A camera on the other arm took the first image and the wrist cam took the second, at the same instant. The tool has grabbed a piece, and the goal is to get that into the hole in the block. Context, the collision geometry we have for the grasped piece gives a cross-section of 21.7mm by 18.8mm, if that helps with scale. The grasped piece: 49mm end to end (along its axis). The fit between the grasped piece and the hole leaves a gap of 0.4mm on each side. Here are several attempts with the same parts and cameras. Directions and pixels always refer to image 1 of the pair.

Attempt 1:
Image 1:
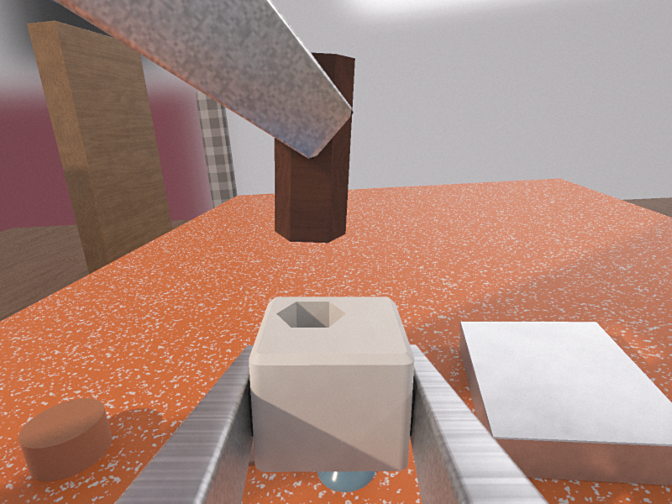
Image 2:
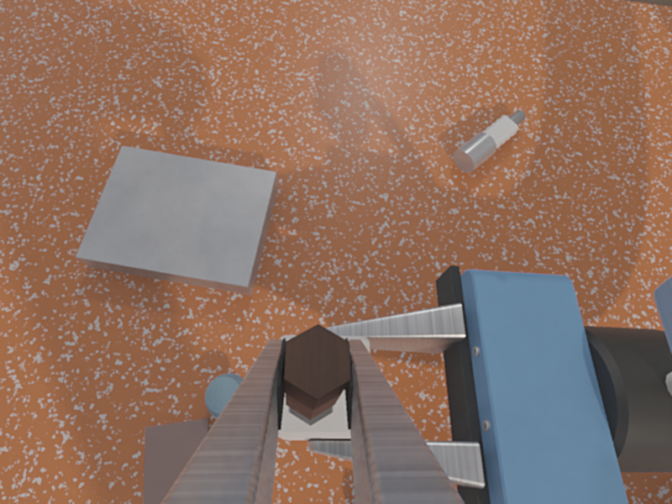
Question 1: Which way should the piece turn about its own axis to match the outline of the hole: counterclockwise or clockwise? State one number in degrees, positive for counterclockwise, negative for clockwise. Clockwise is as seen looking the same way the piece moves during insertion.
-1
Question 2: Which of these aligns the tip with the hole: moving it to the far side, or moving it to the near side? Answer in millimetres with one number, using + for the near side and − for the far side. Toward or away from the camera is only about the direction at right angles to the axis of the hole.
0
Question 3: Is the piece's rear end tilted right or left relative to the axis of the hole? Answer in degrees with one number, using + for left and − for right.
-2
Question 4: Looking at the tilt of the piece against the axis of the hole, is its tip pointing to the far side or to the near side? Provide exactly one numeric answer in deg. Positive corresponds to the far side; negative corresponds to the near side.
3
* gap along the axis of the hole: 27 mm

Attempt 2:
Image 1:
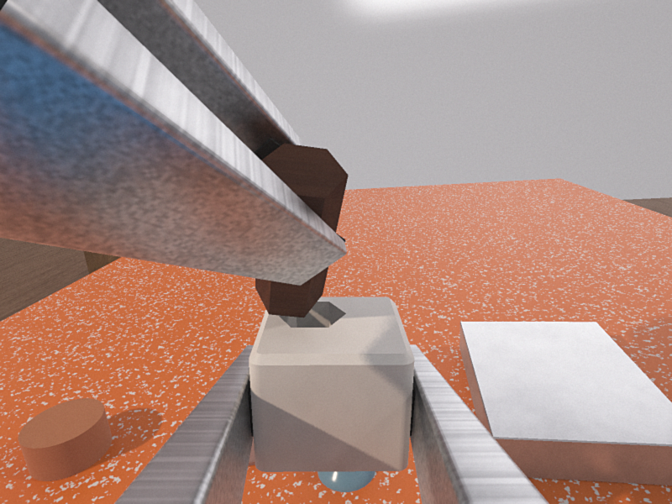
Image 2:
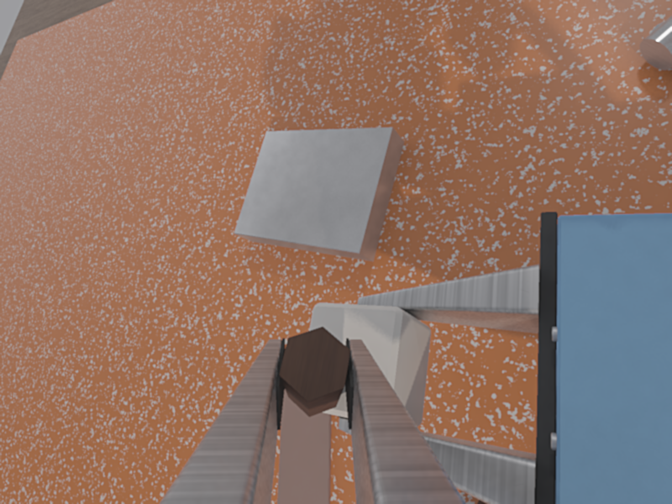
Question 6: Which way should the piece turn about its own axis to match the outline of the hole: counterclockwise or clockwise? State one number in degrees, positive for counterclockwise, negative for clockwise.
-1
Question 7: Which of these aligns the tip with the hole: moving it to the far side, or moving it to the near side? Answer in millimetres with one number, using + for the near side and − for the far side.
2
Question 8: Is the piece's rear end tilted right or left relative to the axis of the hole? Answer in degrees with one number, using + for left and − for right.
-6
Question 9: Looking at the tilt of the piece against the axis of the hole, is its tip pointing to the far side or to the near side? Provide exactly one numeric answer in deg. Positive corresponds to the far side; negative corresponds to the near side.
32
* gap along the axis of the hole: 7 mm
